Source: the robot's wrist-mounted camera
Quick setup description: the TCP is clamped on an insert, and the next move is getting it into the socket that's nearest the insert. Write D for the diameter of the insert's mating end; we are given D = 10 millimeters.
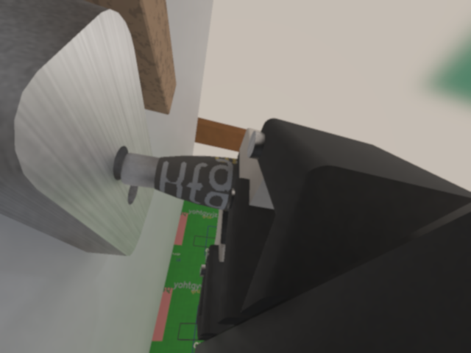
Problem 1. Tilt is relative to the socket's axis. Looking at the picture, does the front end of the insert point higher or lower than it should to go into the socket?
lower

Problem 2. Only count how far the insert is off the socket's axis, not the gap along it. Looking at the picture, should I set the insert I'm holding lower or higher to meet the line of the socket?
higher

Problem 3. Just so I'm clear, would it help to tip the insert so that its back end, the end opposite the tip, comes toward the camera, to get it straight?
Yes

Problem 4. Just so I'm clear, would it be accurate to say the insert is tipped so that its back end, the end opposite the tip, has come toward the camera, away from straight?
No

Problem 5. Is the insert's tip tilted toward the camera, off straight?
Yes.

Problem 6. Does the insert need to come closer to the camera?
Yes.
